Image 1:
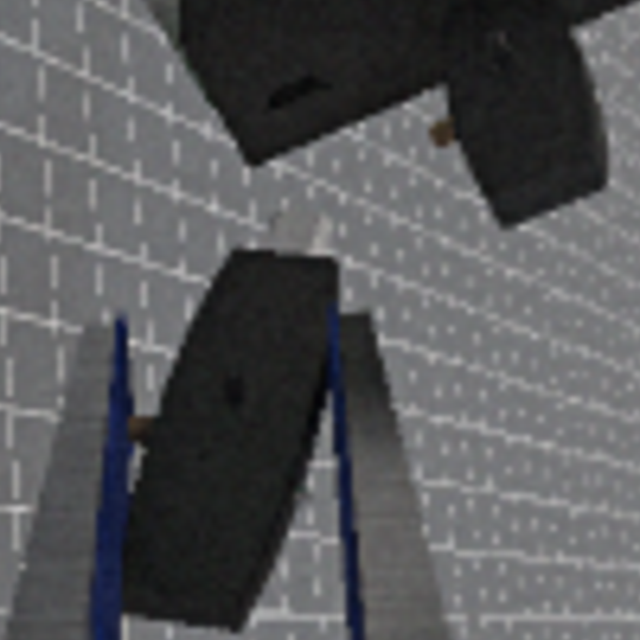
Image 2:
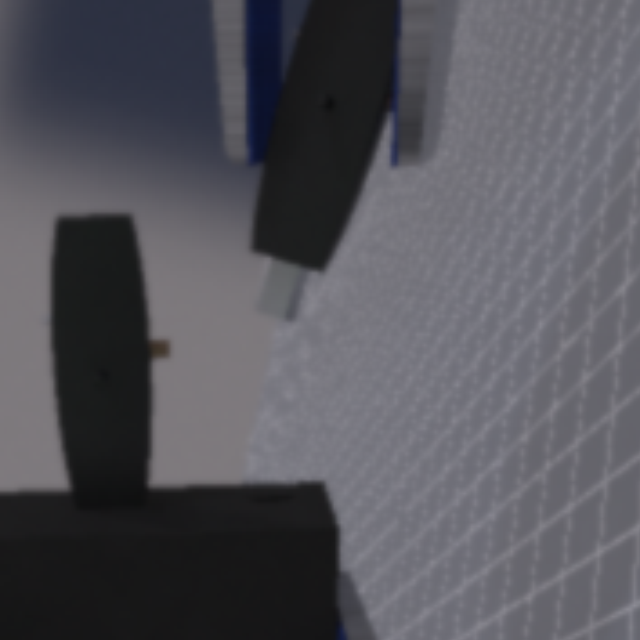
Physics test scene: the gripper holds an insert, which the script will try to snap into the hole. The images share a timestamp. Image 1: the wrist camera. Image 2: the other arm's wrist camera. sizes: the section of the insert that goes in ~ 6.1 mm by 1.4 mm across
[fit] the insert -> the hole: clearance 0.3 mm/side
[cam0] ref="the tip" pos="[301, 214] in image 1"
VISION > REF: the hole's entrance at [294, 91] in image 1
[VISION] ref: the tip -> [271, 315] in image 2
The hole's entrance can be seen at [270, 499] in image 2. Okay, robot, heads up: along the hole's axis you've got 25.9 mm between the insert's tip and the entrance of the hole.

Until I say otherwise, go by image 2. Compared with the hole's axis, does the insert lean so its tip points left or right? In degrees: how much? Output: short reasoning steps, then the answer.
Tip at [271, 315]
30 mm back along its center line: [342, 77]
If it were straight, that would be at [271, 68]
The difference has a component of 71.7 px right
At about 8.33 px/mm, that's 71.7 / 8.33 = 8.6 mm
Its rear end leans asin(8.6 / 30) = 17° that way, so its tip points left
Final answer: 17° left
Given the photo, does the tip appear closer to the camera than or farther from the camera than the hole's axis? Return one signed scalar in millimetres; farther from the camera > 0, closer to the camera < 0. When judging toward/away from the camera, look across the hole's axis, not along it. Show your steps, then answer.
Image 2: tip at [271, 315], hole at [270, 499]
Image 1: tip at [301, 214], hole at [294, 91]
Let g be the gap along the axis, d the offset away from image 2's camera, and s the offset to the right in image 2
s ≈ 0.0 mm
In image 2 it looks 23.9 mm out along the axis: 0.92 g + 0.38 d = 23.9
In image 1 it looks 11.4 mm out along the axis: 0.45 g + 0.86 d + 0.26 s = 11.4
Solving: g = 26.2 mm, d = -0.4 mm
Final answer: -0.4
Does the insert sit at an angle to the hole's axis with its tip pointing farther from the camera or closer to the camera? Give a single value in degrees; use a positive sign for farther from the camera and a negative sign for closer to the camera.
-6
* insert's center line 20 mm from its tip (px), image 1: [254, 367]
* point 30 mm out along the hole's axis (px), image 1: [304, 238]
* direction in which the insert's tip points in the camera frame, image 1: [0.23, -0.68, 0.70]
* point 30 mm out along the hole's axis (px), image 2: [271, 284]
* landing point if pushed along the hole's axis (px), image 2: [271, 499]
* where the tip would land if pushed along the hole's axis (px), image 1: [293, 89]
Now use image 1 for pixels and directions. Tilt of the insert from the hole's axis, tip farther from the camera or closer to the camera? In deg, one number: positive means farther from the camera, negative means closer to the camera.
-11
